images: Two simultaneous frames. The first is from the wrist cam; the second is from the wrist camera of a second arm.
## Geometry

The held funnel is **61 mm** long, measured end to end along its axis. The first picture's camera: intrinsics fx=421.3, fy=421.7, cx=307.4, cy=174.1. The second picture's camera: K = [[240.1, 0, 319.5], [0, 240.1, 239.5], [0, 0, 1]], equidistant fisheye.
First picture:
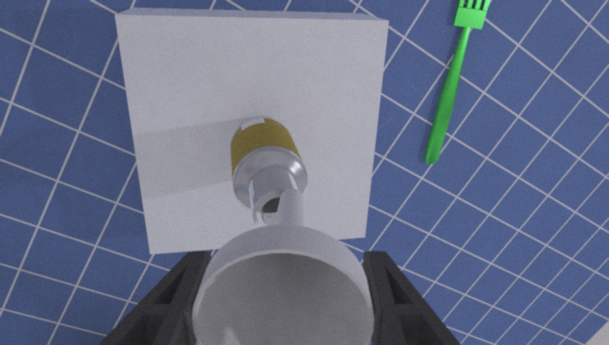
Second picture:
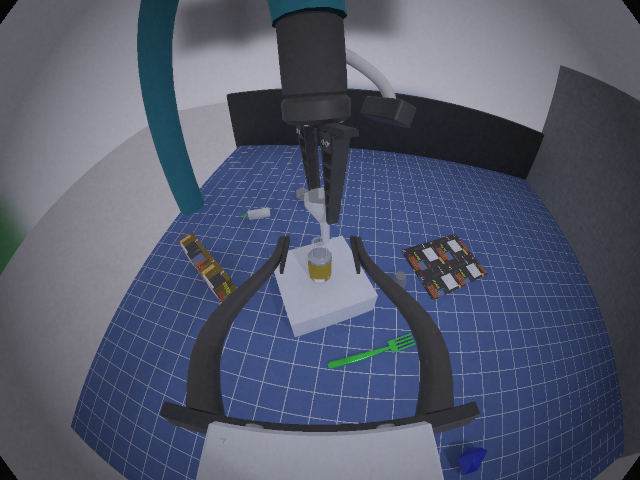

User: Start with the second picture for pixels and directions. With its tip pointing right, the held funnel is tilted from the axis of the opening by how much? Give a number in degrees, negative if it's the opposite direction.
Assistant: 3
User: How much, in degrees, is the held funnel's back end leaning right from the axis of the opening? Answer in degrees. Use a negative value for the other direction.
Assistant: -3
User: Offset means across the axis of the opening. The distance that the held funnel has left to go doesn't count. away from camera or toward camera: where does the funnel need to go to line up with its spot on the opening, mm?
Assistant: away from camera, 2 mm
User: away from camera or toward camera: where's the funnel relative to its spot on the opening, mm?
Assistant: toward camera, 2 mm
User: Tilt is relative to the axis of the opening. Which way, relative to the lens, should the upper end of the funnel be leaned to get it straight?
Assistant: Toward the lens
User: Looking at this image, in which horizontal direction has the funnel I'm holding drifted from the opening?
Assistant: To the right.
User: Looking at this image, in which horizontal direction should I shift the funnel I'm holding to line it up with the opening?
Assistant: To the left.
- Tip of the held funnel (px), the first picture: [292, 199]
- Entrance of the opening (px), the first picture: [278, 212]
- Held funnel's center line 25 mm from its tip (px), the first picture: [289, 237]
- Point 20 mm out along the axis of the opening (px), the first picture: [286, 243]
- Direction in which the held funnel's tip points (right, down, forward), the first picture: [0.00, -0.41, 0.91]
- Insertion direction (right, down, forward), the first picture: [-0.19, -0.42, 0.89]
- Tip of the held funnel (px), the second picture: [325, 241]
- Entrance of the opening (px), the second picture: [319, 242]
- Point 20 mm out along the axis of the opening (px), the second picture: [318, 230]
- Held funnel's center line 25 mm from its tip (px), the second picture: [324, 223]
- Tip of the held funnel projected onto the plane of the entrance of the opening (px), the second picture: [325, 243]
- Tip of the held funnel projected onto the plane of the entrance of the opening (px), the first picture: [291, 195]
